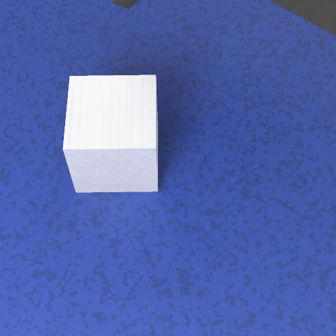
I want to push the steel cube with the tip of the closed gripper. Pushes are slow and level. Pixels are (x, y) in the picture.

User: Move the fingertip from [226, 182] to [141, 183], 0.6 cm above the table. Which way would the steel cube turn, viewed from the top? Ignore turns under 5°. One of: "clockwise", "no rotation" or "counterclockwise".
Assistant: clockwise
